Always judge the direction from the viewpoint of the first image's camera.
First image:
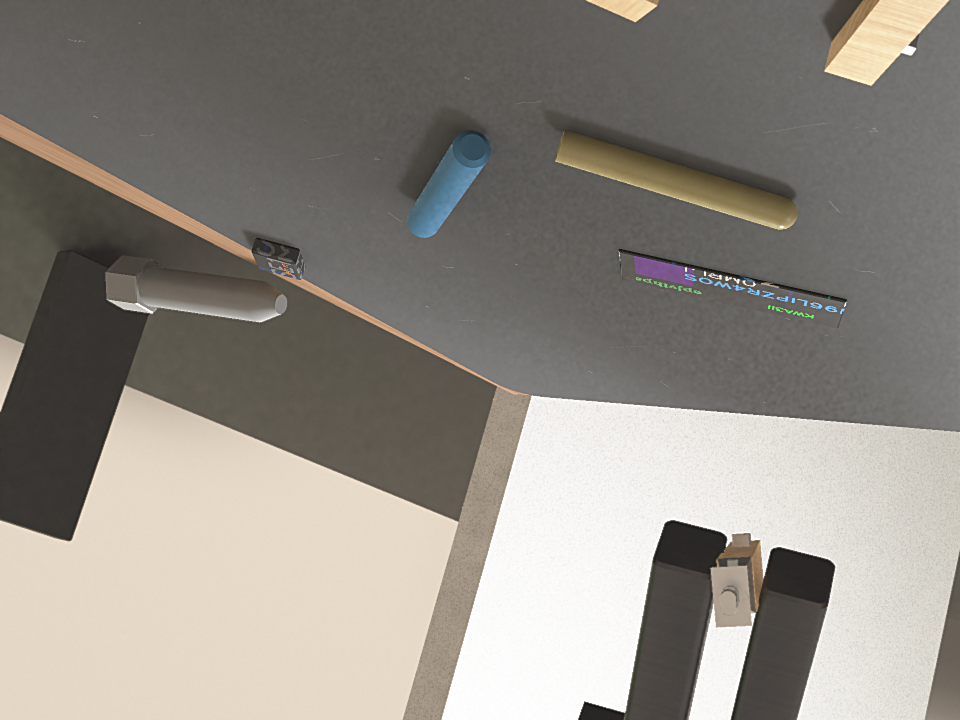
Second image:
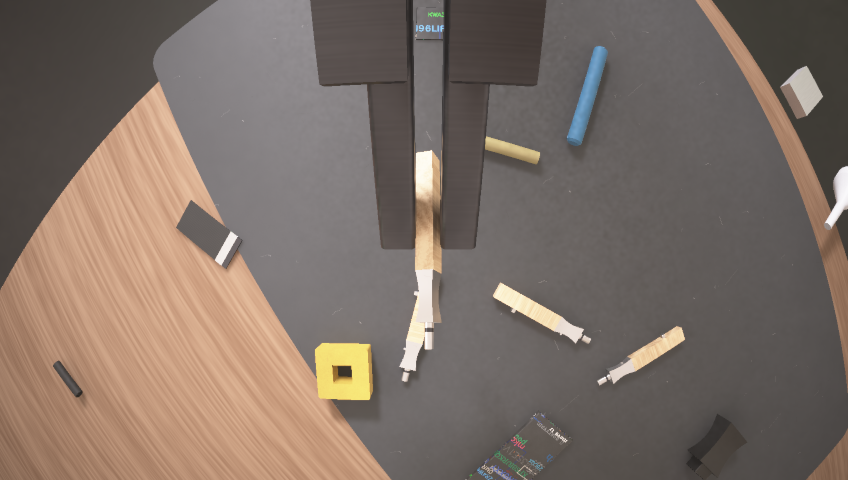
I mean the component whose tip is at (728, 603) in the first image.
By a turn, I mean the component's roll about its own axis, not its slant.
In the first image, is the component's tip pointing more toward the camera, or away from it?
Toward
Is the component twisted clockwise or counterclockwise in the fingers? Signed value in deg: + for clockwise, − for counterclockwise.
-18
